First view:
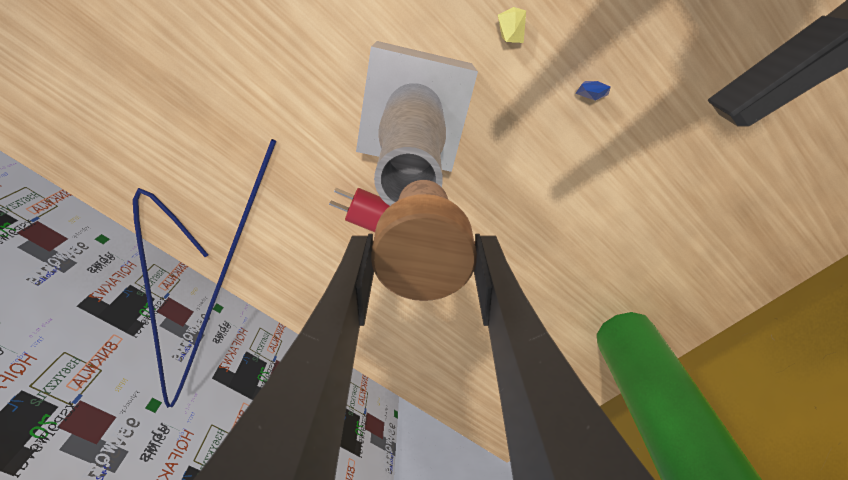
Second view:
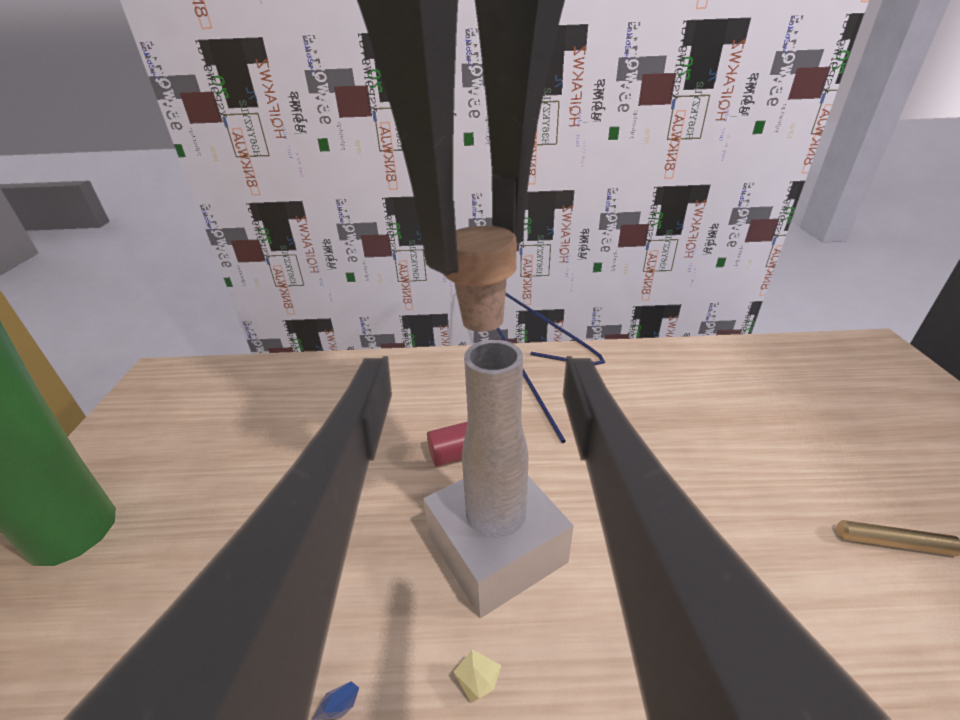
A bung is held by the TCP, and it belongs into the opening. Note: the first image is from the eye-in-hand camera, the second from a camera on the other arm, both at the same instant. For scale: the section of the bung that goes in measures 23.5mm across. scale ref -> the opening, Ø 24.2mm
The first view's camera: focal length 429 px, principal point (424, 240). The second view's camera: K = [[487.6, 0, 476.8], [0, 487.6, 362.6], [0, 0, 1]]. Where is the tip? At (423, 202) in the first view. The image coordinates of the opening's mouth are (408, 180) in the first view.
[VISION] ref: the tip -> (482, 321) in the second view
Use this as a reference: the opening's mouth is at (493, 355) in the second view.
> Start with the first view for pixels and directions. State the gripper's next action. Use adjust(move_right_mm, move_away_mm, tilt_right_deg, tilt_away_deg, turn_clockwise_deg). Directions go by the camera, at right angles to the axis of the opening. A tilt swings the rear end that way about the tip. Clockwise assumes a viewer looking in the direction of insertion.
adjust(-6.6, 0.3, 0, -2, 0)
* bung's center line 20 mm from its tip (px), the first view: (423, 228)
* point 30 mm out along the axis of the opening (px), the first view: (405, 209)
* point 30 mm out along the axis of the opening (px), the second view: (492, 304)
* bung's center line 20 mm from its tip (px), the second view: (480, 282)
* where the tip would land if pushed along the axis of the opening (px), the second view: (484, 361)
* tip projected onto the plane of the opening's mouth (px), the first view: (423, 180)
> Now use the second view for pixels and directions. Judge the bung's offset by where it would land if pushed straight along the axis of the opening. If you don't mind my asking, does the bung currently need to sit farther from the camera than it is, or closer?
farther
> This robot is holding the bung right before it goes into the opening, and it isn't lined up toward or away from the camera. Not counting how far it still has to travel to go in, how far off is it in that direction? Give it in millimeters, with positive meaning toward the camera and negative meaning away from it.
+4.5 mm
